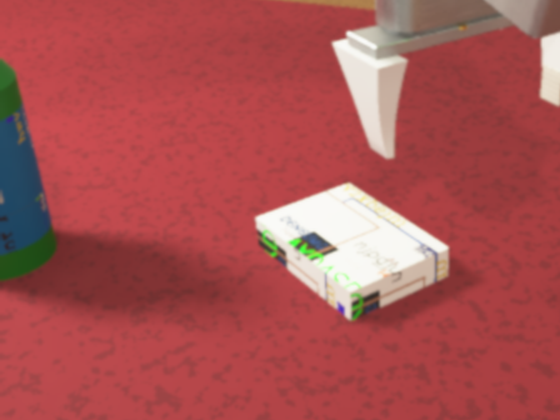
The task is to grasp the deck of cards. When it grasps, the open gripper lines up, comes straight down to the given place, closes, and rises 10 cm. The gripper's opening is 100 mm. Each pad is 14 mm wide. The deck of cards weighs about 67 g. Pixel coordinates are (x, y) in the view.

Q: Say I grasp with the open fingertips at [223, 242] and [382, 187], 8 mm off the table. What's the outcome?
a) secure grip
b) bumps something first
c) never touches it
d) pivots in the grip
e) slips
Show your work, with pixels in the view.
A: Way in: clear.
The fingers overlap it by 8 mm from their tips.
Width at the pads: 59 mm
Once gripped, the pads press on it head-on.
Weight: about 67 g
Center of mass: [349, 246], 40 mm horizontally from the middle of where it's gripped
The pads can hold that.
Answer: a
